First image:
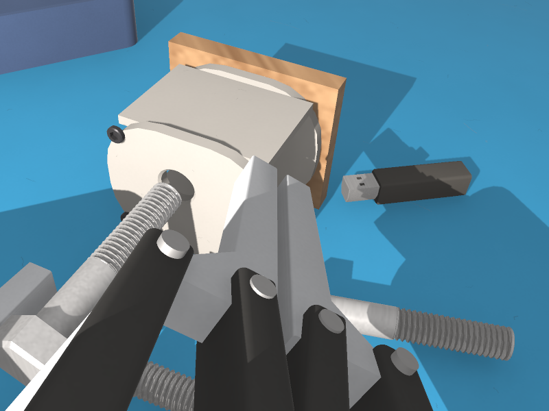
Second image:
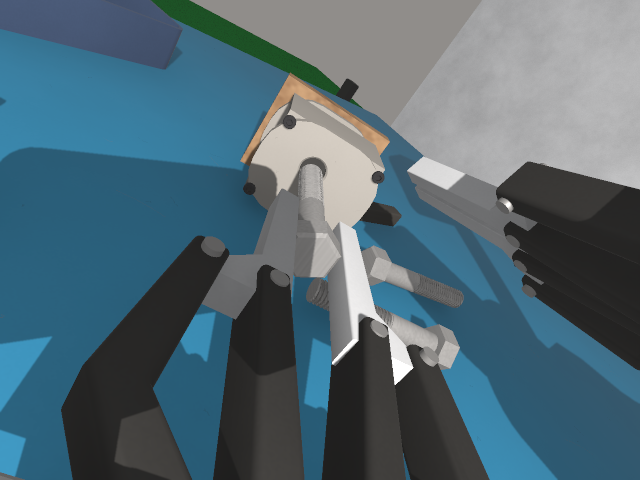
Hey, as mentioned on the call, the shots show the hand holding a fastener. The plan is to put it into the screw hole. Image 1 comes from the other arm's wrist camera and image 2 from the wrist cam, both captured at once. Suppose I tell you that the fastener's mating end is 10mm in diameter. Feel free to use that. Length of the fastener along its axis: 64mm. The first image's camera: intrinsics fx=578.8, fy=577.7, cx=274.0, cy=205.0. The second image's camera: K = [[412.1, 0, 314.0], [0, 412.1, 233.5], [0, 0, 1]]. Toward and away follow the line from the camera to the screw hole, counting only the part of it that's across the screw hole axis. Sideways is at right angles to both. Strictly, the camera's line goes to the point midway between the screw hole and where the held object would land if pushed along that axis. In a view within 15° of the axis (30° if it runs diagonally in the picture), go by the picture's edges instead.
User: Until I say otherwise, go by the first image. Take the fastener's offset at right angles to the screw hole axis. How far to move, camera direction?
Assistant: 1 mm toward the camera.
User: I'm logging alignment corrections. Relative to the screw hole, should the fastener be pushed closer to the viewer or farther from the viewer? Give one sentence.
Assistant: It should be pushed closer to the viewer.
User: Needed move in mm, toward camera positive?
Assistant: 1 mm
